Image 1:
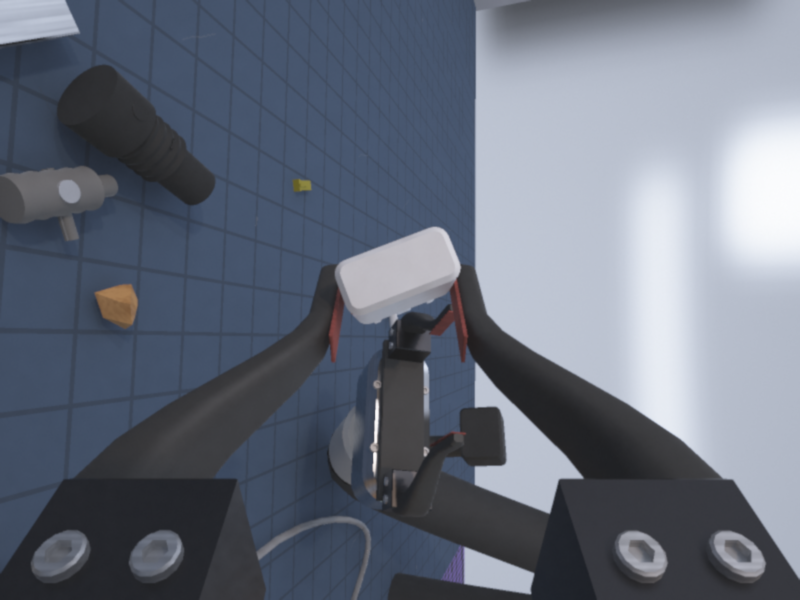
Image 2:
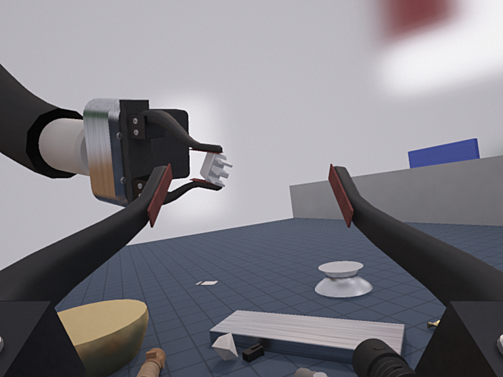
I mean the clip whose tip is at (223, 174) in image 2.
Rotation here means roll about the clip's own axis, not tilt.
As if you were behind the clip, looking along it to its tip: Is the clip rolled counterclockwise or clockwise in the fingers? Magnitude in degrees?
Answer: counterclockwise, 21.2°
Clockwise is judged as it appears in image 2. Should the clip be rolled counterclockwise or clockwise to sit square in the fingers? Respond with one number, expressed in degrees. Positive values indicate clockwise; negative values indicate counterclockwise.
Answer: -21.2
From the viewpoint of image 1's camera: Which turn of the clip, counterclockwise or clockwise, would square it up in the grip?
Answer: clockwise
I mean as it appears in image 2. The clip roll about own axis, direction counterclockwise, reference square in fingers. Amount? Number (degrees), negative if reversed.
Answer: -21.2
